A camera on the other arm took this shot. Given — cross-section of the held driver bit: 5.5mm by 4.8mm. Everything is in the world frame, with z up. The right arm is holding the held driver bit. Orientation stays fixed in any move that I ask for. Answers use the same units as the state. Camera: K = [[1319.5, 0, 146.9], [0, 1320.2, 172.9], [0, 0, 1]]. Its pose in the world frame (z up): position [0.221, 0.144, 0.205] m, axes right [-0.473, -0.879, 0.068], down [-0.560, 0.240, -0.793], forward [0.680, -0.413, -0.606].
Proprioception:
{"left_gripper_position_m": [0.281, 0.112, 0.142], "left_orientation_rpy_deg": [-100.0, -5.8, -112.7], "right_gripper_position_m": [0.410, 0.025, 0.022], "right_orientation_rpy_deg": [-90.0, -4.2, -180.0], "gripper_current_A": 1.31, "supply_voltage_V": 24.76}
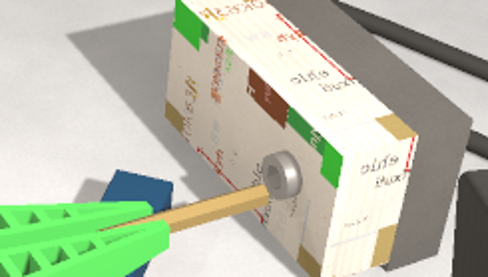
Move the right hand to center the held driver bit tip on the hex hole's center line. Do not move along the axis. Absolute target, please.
[0.412, 0.025, 0.024]

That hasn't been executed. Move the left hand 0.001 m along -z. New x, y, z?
[0.281, 0.112, 0.141]
